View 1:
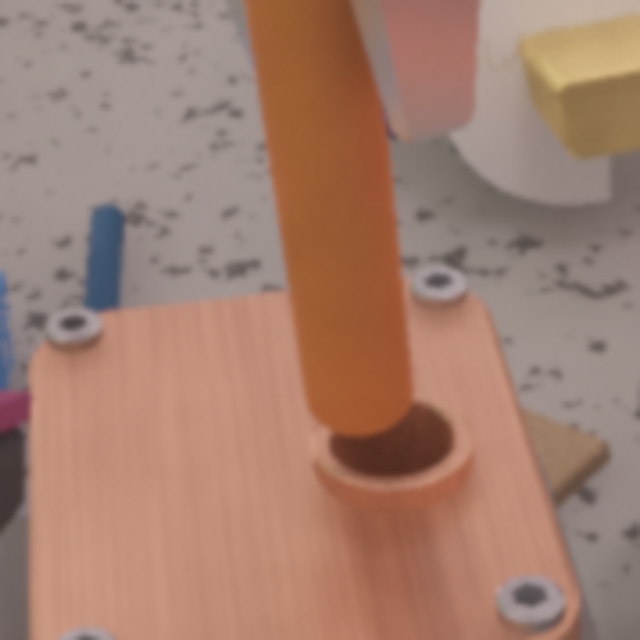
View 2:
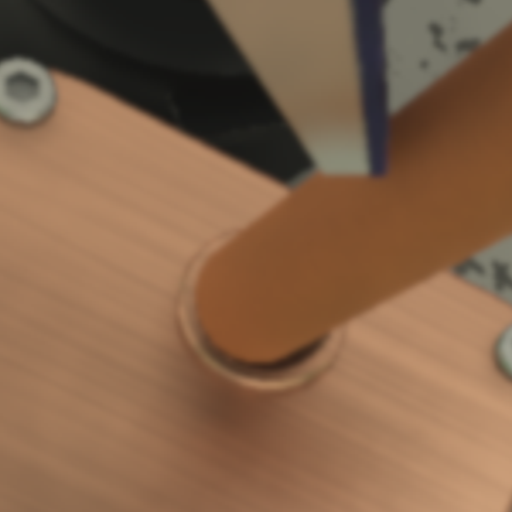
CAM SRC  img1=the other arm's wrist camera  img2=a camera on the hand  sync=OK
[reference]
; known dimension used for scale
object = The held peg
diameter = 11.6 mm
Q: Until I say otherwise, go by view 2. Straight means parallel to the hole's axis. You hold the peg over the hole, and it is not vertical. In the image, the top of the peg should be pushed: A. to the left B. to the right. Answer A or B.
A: A
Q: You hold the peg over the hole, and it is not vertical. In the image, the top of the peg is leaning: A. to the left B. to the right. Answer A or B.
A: B
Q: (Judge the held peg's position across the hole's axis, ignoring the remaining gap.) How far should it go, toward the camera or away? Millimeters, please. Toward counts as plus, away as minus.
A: -2.8 mm
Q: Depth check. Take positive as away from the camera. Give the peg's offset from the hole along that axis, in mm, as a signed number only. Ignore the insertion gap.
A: -2.8
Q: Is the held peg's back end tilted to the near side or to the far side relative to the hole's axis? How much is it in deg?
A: Near side, 5 degrees
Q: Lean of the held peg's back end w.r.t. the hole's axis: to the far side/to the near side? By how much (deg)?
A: Near side, 5 degrees
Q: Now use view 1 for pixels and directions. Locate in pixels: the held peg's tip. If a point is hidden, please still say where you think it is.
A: (360, 396)
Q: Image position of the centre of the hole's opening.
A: (392, 436)
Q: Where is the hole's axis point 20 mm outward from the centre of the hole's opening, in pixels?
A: (381, 278)
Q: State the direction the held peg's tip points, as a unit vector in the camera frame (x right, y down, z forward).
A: [0.12, 0.73, 0.67]
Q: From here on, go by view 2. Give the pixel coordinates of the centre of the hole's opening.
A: (265, 305)
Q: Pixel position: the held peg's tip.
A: (250, 303)
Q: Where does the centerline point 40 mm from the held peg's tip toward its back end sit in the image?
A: (450, 175)
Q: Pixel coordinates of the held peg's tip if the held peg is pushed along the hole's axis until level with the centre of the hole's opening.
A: (243, 324)
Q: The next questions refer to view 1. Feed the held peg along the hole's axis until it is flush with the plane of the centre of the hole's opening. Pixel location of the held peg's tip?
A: (362, 433)
